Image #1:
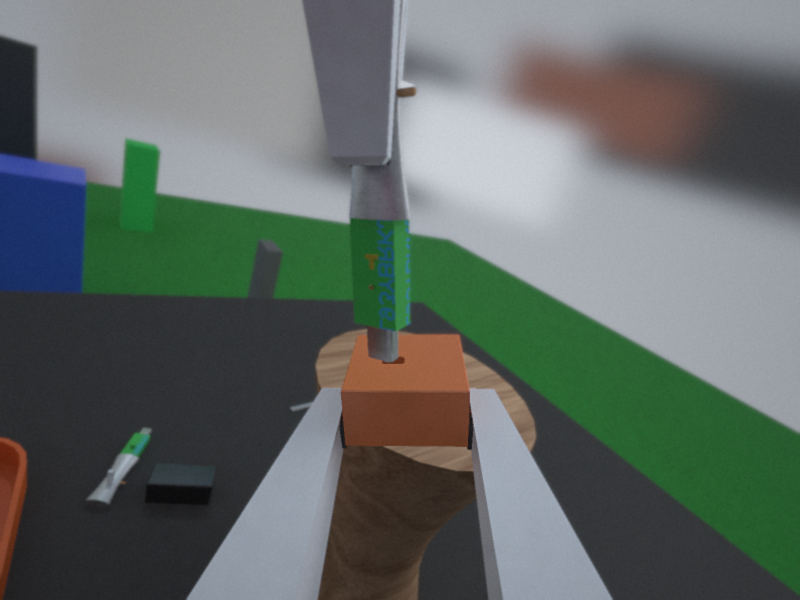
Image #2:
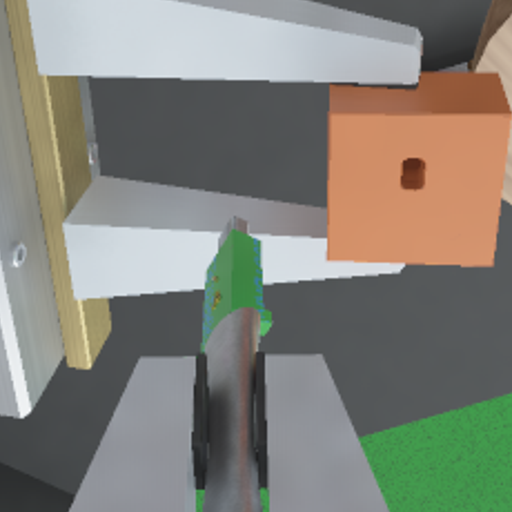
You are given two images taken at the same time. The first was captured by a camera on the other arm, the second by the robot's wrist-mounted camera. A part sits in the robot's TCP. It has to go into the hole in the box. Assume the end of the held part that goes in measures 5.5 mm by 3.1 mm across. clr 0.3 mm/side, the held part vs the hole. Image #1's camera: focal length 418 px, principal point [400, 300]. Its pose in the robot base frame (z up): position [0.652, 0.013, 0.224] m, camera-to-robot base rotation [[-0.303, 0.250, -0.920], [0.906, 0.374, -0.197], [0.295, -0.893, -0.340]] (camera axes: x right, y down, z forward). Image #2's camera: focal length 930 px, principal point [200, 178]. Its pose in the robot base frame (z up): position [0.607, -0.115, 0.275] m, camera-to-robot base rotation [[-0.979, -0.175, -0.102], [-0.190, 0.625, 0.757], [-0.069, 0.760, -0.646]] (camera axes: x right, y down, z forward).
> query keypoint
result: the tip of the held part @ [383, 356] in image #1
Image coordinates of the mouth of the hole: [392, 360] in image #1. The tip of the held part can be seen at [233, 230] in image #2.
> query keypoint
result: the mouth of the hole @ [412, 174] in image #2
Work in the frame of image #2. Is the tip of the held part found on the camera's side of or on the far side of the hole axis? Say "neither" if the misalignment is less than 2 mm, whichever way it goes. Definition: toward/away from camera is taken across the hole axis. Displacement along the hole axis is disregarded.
neither

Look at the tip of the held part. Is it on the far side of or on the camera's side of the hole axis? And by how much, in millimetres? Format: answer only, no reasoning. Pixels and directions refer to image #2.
1 mm to the far side

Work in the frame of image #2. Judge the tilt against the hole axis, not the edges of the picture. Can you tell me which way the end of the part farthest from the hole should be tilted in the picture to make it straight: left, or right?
Left

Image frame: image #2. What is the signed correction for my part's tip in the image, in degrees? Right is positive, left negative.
5°

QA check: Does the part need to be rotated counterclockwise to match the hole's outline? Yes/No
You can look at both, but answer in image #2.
Yes

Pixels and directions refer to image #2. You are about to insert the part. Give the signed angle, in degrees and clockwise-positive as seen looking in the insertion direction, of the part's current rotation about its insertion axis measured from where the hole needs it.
+30°

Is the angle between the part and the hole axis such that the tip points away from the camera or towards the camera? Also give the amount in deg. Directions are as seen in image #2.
0 degrees

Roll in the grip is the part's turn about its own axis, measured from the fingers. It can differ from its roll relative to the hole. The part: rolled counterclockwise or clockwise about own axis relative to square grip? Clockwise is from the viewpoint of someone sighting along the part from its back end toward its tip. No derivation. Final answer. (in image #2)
clockwise
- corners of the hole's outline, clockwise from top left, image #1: [381, 356], [404, 356], [404, 363], [380, 363]
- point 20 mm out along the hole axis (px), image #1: [390, 288]
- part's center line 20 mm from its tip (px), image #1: [380, 248]
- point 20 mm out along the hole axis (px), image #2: [421, 243]
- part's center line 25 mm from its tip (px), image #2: [232, 337]
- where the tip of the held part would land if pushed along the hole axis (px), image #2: [243, 174]
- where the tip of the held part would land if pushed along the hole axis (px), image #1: [386, 432]
